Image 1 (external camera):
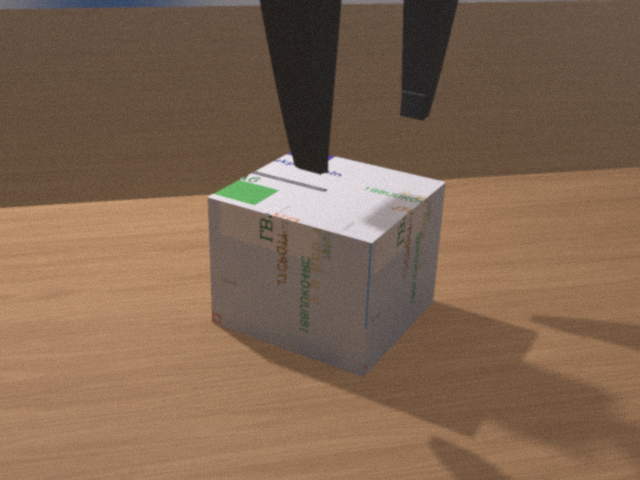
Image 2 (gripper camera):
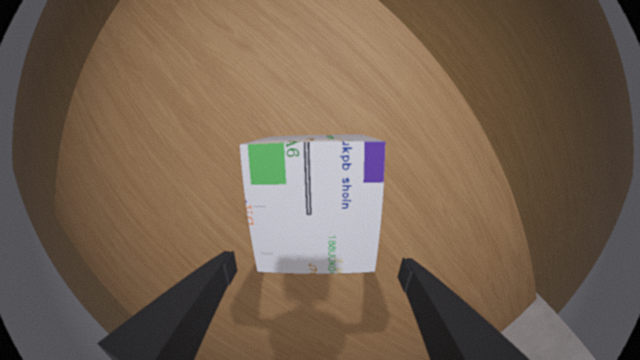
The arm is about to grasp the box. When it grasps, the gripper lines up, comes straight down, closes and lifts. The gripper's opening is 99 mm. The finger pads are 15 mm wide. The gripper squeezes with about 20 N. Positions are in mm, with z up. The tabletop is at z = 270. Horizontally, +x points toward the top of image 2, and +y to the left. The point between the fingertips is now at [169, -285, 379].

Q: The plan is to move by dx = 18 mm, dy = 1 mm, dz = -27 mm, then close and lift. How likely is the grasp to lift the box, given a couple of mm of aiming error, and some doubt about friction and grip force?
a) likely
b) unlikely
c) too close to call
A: b

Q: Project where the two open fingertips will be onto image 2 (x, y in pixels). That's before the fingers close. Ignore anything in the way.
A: [244, 216] and [390, 222]

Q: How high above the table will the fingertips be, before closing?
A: 83 mm

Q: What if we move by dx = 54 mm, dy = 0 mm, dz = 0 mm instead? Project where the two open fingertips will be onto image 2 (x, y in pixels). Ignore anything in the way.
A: [221, 174] and [413, 181]

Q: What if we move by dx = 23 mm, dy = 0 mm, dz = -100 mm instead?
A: [269, 180] and [370, 184]

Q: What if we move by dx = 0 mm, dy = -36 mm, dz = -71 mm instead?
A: [304, 215] and [412, 217]

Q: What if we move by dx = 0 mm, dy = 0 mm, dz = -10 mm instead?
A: [241, 252] and [395, 258]

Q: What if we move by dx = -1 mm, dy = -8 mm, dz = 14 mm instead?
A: [242, 278] and [418, 281]

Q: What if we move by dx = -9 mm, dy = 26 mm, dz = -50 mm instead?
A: [230, 233] and [348, 240]

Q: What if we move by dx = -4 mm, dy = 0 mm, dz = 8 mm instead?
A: [233, 273] and [401, 279]

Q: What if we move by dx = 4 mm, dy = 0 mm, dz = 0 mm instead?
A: [235, 255] and [400, 262]
